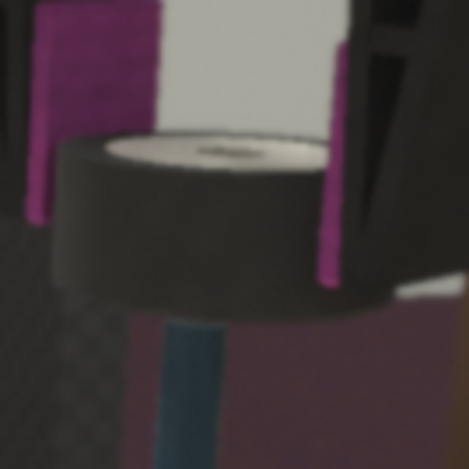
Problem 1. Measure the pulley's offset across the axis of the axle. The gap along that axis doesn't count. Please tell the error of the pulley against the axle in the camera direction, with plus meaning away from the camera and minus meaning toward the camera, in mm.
-2 mm
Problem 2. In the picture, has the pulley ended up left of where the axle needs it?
No
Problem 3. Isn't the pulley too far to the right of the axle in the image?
Yes
